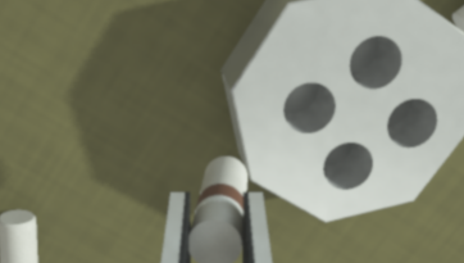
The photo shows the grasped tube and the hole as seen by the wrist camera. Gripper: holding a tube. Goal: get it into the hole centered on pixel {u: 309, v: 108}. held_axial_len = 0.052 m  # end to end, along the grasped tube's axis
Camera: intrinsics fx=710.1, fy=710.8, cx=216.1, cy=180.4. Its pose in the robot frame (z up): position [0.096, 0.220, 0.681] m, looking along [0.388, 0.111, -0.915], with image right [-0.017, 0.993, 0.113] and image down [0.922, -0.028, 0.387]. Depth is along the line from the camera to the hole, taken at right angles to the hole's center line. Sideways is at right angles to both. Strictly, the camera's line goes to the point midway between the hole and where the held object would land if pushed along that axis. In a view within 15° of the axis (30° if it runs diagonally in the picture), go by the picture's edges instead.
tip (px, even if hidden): x=226, y=175
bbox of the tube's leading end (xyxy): [207, 157, 245, 193]
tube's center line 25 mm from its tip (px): x=221, y=204
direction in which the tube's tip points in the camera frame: [0.07, -0.34, 0.94]
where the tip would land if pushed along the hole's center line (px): x=221, y=162
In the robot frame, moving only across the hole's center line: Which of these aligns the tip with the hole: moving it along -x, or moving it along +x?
-x
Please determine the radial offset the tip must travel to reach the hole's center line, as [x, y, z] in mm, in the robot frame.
[-18.2, 28.6, 0.0]
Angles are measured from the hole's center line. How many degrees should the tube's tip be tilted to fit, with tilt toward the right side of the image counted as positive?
-7.7°
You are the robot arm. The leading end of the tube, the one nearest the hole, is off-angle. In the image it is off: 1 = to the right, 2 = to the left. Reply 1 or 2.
1
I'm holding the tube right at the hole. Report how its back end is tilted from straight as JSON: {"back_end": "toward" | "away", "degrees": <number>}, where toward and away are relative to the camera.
{"back_end": "toward", "degrees": 7.6}
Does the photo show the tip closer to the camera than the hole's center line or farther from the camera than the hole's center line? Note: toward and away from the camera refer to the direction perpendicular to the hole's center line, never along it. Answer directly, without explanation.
farther
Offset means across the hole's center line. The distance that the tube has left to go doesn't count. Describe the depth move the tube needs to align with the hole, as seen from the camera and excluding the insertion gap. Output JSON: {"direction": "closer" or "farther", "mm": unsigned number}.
{"direction": "closer", "mm": 2.1}
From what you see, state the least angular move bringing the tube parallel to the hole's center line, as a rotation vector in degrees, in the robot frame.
[-10, 3, 0]
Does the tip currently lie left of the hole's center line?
yes
